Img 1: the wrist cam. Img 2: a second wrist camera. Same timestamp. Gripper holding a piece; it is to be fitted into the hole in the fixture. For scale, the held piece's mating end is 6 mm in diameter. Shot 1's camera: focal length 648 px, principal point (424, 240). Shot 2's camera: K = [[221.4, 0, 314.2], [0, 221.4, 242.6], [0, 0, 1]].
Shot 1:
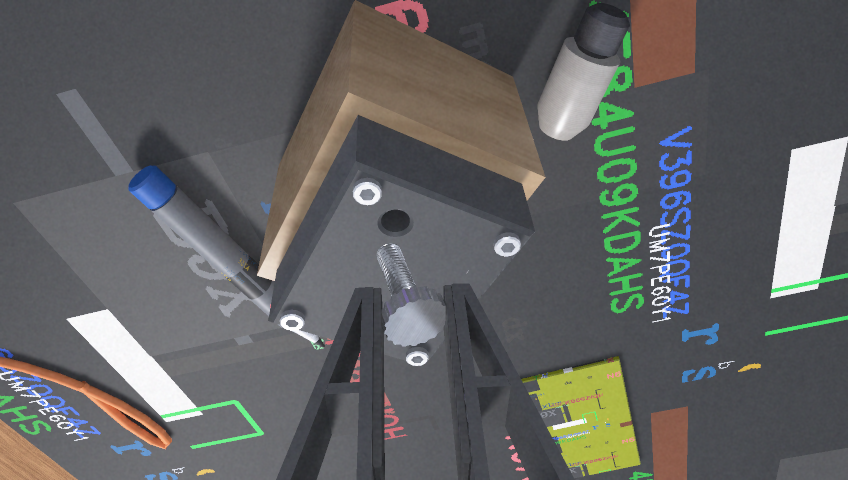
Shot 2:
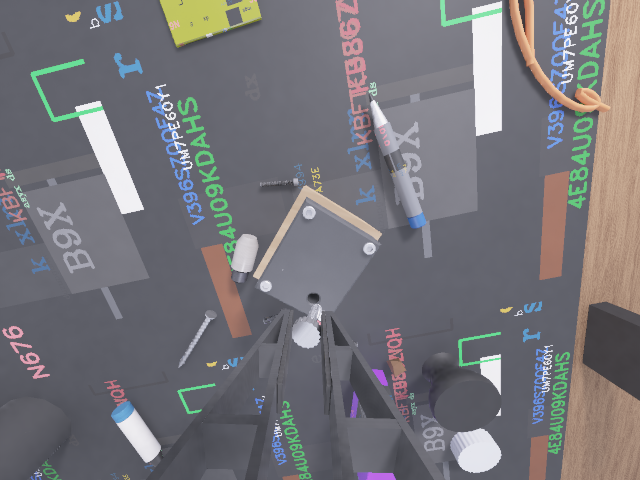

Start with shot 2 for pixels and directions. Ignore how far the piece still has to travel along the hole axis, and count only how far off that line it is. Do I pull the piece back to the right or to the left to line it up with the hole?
left
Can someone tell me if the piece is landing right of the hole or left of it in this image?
It's landing right of it.
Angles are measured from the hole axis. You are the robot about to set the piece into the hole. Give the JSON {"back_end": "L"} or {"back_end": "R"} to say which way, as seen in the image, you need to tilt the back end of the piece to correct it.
{"back_end": "R"}
